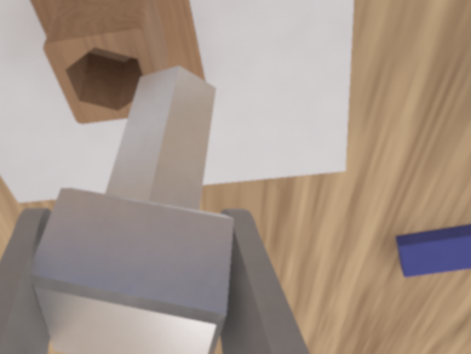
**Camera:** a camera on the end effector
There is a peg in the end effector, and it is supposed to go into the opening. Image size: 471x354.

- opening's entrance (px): [107, 80]
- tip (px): [176, 97]
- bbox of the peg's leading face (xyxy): [140, 67, 215, 125]
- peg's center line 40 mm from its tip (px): [135, 289]
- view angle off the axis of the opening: 42°
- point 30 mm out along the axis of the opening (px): [87, 192]
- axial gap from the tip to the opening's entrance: 8.5 mm
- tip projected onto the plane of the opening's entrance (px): [177, 70]
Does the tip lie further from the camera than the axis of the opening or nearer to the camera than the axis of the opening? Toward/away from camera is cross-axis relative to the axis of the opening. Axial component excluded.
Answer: nearer
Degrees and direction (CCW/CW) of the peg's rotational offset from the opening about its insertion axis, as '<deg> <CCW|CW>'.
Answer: 14 CW
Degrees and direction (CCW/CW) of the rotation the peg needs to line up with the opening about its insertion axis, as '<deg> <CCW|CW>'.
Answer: 14 CCW
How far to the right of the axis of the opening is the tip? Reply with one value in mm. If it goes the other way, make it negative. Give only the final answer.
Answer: 15.0
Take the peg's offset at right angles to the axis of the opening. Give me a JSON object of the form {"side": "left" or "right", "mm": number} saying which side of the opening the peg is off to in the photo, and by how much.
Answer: {"side": "right", "mm": 15.0}
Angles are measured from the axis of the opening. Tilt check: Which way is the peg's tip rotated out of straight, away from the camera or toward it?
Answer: The tip is rotated 3° toward the camera.
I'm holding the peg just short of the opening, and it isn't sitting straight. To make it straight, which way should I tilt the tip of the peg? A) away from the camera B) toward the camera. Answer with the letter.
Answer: A
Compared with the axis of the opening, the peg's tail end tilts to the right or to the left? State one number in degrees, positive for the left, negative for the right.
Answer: 8
